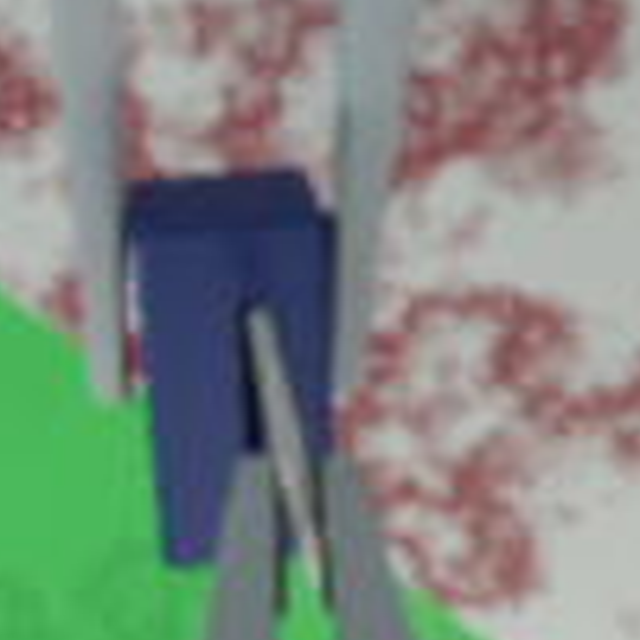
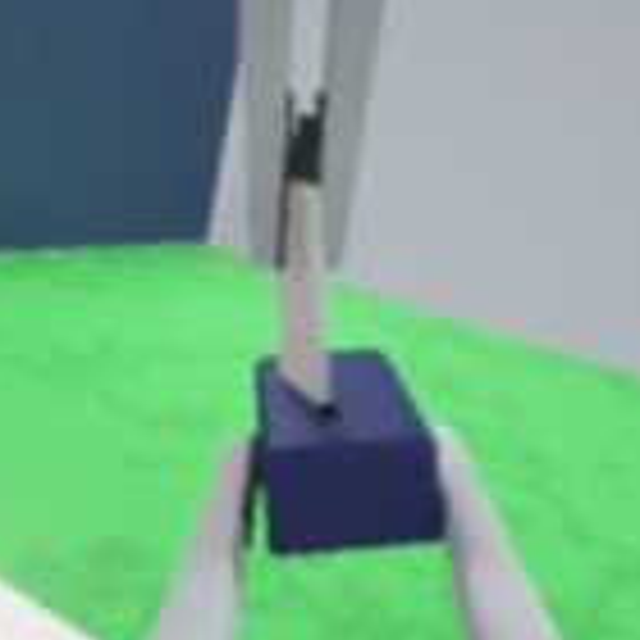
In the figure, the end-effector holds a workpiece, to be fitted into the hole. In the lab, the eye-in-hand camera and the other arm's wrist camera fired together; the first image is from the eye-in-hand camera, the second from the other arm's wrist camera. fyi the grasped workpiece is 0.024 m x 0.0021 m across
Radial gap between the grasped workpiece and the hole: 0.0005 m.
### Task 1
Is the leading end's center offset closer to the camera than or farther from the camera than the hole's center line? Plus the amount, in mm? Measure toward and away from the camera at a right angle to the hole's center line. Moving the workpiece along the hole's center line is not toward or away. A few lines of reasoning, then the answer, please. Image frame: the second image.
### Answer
The second image: leading end at [303, 387], hole at [323, 396]
The first image: leading end at [277, 384], hole at [251, 386]
Let g be the gap along the axis, d the offset away from the second image's camera, and s the offset to the right in the second image
s ≈ -3.2 mm
In the second image it looks 1.6 mm out along the axis: 0.96 g + 0.29 d = 1.6
In the first image it looks 0.5 mm out along the axis: 0.53 g + 0.83 d - 0.17 s = 0.5
Solving: g = 2.1 mm, d = -1.4 mm
=> 1.4 mm closer
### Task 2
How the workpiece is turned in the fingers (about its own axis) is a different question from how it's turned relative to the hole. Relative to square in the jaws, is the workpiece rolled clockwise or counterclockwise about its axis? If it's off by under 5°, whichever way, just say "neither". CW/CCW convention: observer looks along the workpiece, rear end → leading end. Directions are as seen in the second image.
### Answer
counterclockwise
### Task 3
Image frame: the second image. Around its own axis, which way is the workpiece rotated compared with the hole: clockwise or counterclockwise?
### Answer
counterclockwise
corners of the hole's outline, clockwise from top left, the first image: [235, 305], [259, 303], [266, 461], [244, 463]
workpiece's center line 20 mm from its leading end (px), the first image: [296, 477]
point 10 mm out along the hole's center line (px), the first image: [260, 426]
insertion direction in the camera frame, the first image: [-0.14, -0.50, 0.86]
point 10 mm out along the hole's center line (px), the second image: [320, 335]
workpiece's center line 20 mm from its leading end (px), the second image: [296, 262]
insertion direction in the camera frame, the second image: [0.06, 0.96, 0.27]
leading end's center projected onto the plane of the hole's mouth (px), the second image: [304, 399]
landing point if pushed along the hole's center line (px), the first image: [275, 376]
